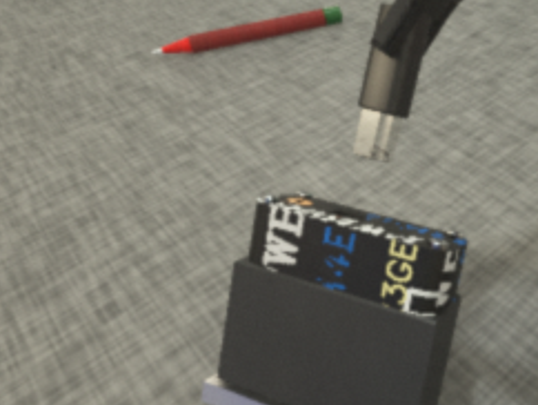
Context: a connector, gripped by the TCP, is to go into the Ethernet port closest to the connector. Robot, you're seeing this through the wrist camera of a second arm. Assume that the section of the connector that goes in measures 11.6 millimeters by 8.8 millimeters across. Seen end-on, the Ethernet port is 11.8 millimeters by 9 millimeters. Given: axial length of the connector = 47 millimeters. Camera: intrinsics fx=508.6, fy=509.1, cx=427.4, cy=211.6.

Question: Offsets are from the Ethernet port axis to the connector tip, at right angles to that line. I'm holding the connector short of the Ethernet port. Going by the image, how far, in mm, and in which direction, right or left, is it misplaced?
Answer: 4.0 mm, right
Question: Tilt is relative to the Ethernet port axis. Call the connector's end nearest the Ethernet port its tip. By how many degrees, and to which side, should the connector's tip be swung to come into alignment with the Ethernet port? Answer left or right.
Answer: 2 degrees, right
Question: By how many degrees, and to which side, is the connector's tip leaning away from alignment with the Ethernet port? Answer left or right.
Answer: 2 degrees, left
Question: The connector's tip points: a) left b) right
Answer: a
